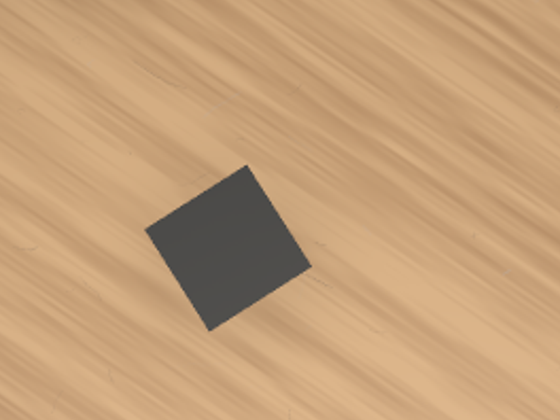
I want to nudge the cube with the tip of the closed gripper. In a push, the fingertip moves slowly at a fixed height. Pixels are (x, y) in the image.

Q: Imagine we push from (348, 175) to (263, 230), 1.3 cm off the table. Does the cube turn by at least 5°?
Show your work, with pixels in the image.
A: In the image, it goes mostly left.
The center of mass is at (230, 251).
The push's line passes through the center of mass.
Pushing left, through the center of mass, slides it with almost no turn.
Answer: No
